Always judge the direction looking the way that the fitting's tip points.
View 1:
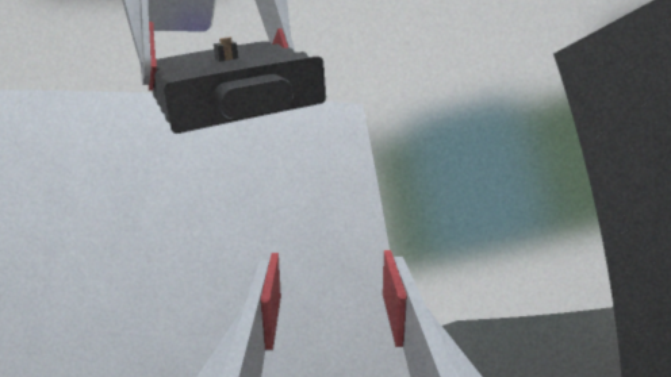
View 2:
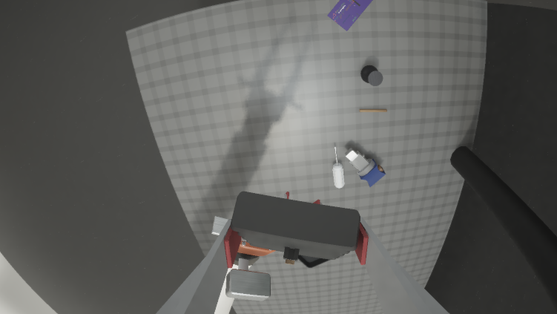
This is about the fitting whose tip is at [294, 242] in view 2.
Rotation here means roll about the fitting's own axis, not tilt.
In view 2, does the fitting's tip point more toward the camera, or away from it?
Away

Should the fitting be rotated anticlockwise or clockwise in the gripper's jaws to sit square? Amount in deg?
11 deg anticlockwise

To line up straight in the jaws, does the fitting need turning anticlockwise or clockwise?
Anticlockwise
